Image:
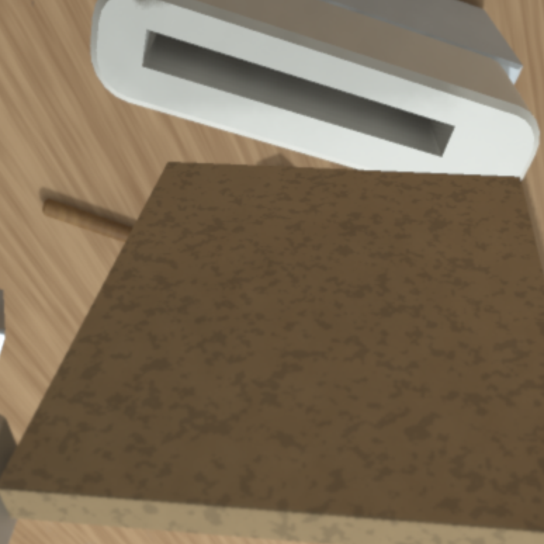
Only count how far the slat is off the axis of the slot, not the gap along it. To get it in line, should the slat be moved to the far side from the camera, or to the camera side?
To the camera side, 6.1 mm.

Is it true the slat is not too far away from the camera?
No

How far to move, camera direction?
6.1 mm toward the camera.

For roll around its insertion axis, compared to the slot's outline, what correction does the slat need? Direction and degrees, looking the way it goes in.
Clockwise 16°

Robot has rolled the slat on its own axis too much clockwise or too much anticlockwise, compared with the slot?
anticlockwise

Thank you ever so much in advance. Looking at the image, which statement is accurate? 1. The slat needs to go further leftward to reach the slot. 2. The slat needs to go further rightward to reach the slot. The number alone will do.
1

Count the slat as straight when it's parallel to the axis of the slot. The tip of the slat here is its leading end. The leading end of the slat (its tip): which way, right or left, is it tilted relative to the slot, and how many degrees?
Right, 6°

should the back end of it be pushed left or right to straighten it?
right

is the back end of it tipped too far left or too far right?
left
